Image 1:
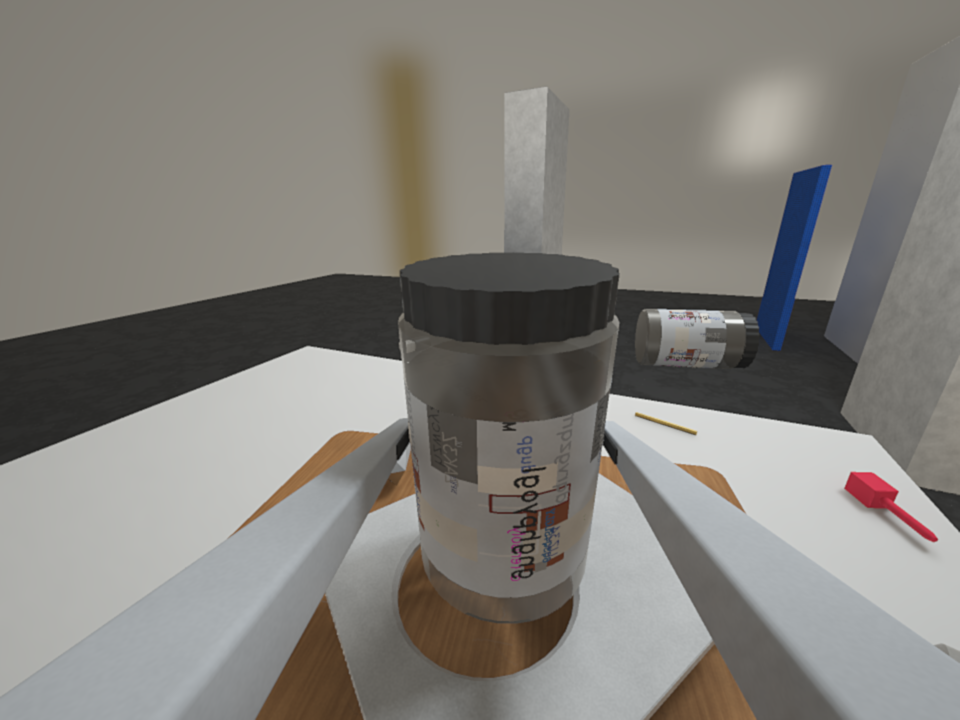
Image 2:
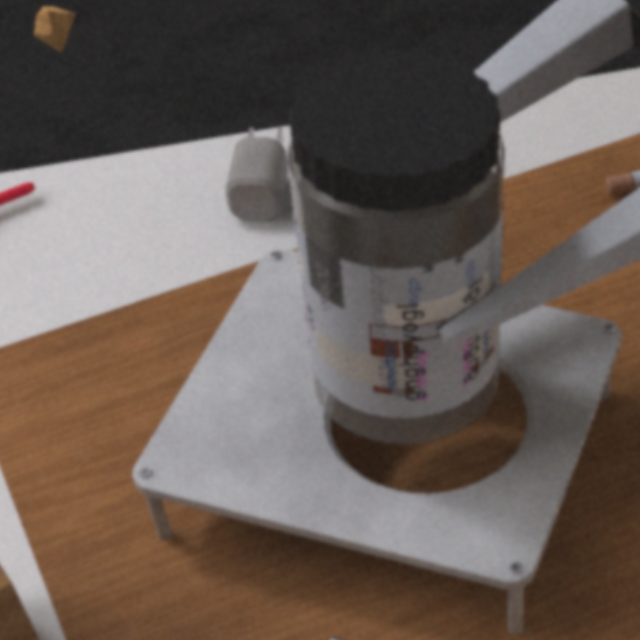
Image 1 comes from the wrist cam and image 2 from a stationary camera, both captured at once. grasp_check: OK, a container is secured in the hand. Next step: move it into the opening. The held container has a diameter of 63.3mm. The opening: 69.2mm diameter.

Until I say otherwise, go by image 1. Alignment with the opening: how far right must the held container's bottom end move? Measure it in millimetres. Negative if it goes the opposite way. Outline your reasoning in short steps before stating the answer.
Leading end at [503, 544], opening at [485, 576]
Gap along the axis ≈ 12.9 mm
Pushed straight in, it lands at [503, 568]
Its miss has a component of 17.9 px right
Scale that way ≈ 2.49 px/mm
Offset = 17.9 / 2.49 = 7.2 mm
Answer: -7.2
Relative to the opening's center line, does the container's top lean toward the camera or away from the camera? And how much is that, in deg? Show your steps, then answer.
Leading end at [503, 544]
50 mm back along its center line: [504, 438]
If it were straight, that would be at [503, 435]
The difference has a component of 3.0 px toward the camera
At about 1.6 px/mm, that's 3.0 / 1.6 = 1.9 mm
Its top leans asin(1.9 / 50) = 2° that way, so its leading end points away from the camera
Answer: Toward, 2°
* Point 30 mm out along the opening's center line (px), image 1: [483, 517]
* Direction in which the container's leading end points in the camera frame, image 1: [0.01, 0.92, 0.40]
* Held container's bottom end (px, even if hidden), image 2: [406, 379]
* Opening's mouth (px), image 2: [428, 412]
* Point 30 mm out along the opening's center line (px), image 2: [424, 351]
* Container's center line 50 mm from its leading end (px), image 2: [401, 266]
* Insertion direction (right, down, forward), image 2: [0.01, 0.60, 0.80]
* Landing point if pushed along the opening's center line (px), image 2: [408, 404]
